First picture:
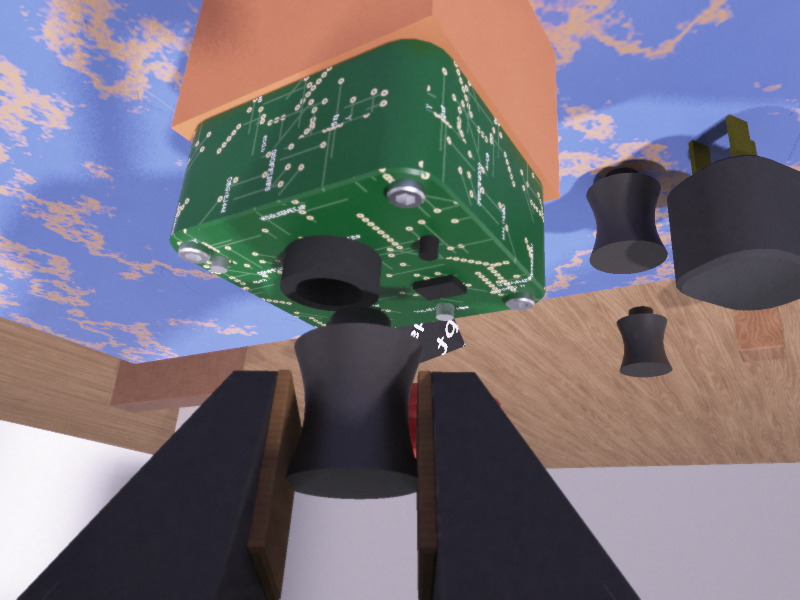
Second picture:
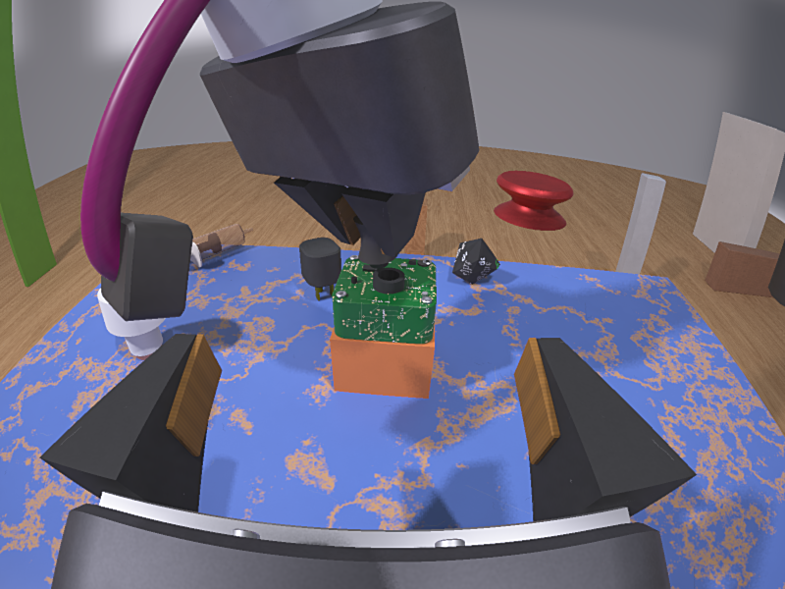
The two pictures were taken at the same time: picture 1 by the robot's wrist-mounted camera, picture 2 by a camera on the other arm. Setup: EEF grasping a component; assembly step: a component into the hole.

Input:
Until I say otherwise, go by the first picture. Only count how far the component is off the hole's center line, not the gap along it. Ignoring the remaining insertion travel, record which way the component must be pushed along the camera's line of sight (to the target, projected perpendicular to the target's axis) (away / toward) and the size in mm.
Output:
Away, 1.8 mm
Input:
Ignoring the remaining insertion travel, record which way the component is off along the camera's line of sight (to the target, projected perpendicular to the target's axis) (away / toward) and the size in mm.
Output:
Toward, 1.8 mm
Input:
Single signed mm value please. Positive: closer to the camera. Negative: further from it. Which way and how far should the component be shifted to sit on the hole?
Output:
-1.8
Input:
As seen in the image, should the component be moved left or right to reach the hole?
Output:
Left
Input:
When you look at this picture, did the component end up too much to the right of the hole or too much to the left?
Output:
right
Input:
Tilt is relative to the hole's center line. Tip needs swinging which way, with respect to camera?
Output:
Toward the camera.
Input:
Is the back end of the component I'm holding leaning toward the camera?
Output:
Yes.
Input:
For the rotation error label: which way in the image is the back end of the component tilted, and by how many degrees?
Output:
Right, 3°
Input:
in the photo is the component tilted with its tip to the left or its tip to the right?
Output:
left
